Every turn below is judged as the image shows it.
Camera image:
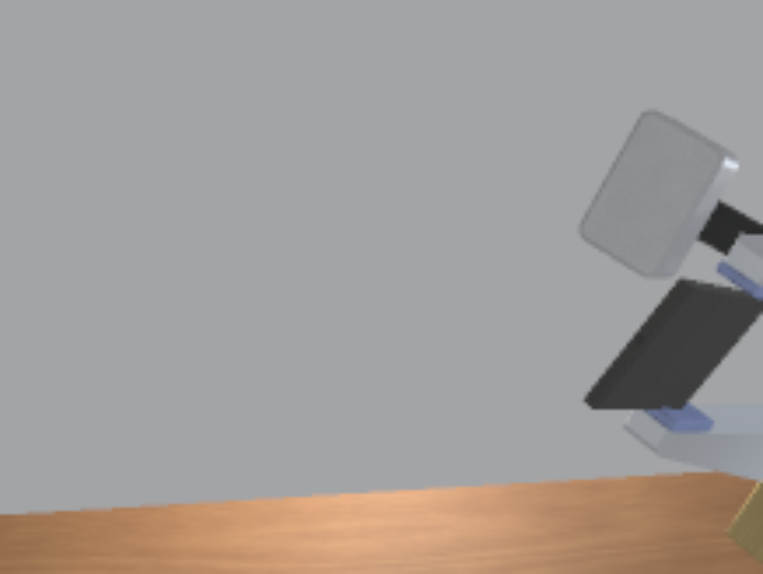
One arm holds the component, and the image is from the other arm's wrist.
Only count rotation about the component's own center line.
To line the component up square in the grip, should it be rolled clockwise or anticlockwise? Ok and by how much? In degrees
8° anticlockwise
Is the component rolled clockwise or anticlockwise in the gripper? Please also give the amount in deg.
8° clockwise
